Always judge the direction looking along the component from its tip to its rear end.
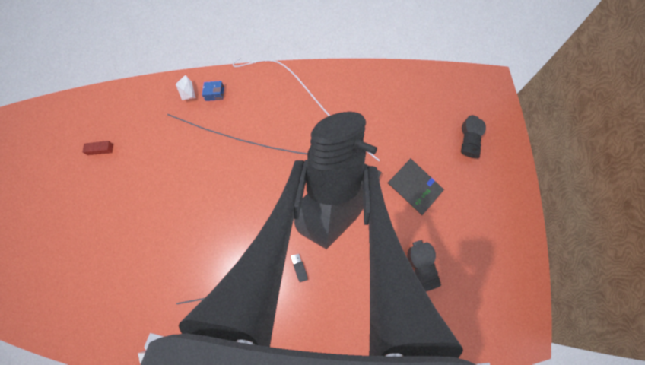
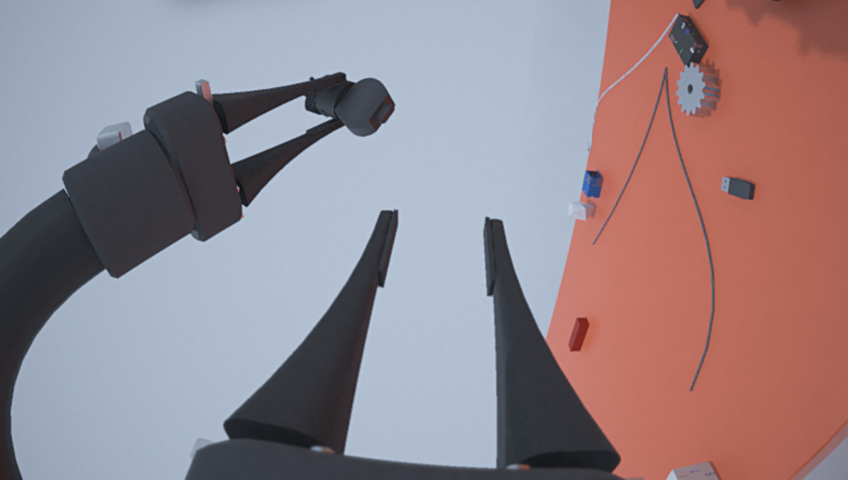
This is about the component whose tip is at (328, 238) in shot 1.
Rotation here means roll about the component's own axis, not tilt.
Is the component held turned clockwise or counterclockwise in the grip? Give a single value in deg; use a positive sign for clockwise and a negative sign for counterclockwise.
-32
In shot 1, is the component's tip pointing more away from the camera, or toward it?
Away
